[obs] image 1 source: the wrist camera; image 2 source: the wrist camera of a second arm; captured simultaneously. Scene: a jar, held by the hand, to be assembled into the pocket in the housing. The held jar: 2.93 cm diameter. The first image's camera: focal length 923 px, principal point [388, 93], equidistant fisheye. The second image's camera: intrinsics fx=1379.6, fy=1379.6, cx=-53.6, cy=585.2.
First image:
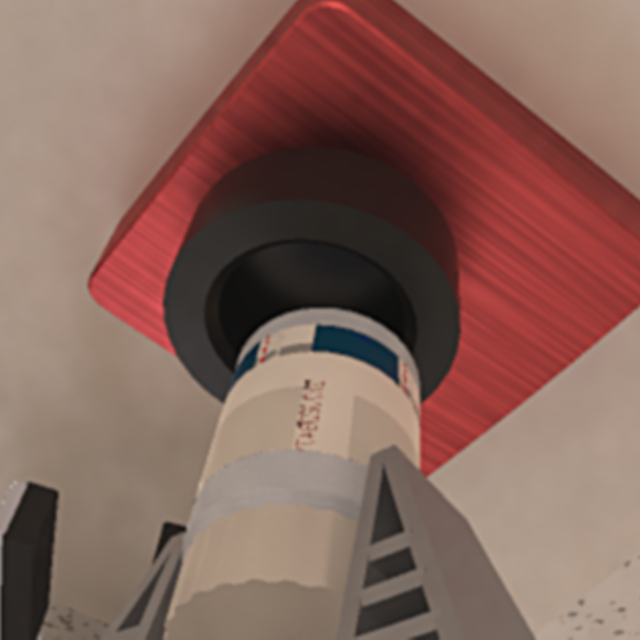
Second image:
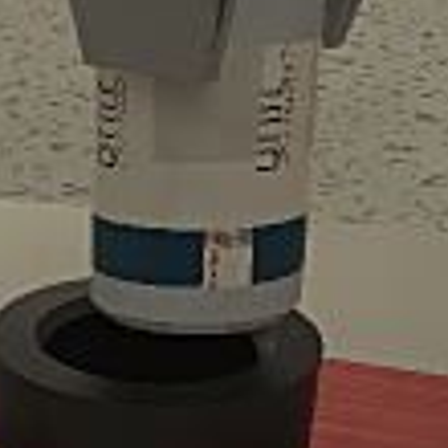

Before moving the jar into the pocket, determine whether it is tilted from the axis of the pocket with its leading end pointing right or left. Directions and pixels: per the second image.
Right

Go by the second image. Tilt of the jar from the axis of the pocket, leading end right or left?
Right
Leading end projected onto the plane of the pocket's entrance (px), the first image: [331, 357]
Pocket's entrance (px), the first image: [309, 328]
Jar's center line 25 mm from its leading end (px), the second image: [202, 125]
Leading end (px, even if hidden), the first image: [328, 379]
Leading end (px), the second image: [194, 309]
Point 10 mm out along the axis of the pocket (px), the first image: [302, 368]

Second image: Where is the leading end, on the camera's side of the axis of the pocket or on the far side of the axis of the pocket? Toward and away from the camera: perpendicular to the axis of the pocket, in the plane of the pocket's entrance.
Camera's side

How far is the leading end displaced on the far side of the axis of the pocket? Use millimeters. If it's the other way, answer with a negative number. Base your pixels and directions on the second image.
-4

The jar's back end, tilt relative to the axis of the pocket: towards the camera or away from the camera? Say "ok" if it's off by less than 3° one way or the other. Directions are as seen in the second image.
Away

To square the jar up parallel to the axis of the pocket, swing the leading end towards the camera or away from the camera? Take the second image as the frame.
Away
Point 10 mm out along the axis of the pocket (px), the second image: [157, 268]
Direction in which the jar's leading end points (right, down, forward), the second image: [0.04, 0.90, 0.44]
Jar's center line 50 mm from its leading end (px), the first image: [292, 614]
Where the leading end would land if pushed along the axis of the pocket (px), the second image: [190, 346]
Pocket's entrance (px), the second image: [152, 333]

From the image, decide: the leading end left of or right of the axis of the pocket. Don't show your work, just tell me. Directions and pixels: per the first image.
Right

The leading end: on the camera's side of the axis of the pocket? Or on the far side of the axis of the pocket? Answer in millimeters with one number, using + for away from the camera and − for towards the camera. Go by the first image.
5

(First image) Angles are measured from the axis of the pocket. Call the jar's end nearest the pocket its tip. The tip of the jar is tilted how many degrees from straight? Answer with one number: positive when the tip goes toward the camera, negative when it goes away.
-7.0°
